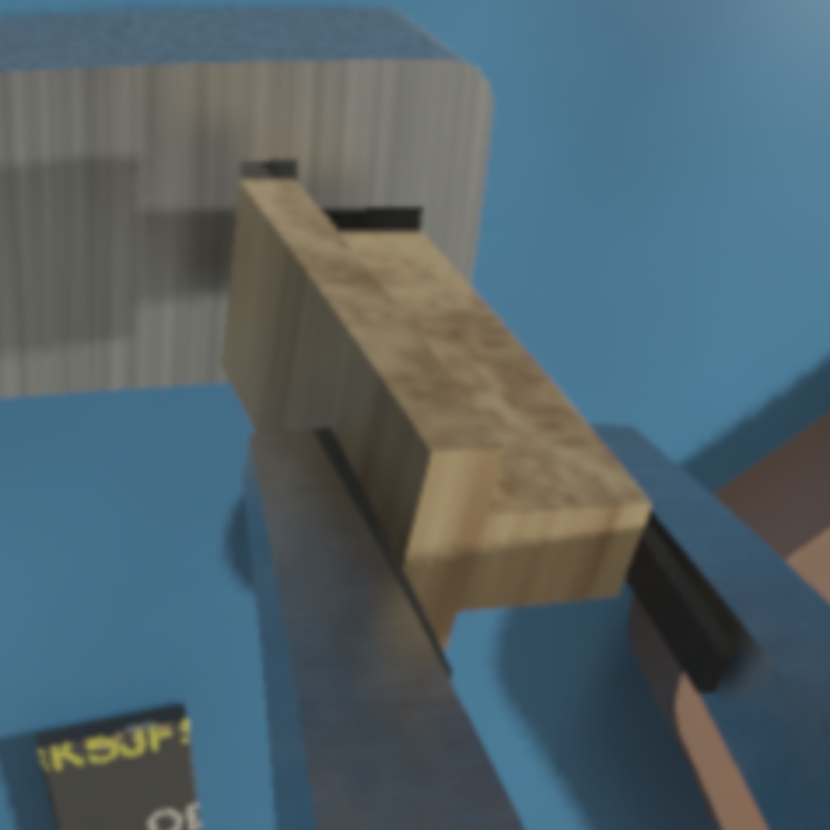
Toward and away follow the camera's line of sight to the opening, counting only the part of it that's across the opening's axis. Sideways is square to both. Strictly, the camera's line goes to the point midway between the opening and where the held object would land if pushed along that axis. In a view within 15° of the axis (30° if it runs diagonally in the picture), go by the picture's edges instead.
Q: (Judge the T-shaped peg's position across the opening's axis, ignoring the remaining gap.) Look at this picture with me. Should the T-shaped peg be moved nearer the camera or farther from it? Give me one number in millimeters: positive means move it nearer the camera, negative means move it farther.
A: -3.2 mm

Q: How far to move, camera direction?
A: 3.2 mm away from the camera.

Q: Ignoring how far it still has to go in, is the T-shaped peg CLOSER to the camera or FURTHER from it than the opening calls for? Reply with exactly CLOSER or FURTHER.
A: CLOSER

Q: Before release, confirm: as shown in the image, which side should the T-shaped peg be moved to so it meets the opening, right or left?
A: Right

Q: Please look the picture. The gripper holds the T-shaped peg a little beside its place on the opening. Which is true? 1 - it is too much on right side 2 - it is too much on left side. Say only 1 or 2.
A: 2

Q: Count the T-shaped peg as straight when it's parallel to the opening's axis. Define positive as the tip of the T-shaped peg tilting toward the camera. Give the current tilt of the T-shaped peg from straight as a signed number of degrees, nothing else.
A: 2.1

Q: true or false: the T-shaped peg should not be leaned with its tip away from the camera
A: false

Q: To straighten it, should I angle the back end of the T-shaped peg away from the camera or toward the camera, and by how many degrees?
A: Toward the camera, 2.1 degrees

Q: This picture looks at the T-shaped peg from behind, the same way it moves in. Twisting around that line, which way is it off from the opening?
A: Clockwise.

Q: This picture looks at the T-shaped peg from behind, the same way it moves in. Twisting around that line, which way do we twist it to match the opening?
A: Counterclockwise.

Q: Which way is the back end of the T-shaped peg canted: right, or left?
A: It's canted right.

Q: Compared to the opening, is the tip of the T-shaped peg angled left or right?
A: Left.

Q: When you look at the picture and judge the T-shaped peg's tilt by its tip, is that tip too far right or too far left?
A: The tip is too far left.
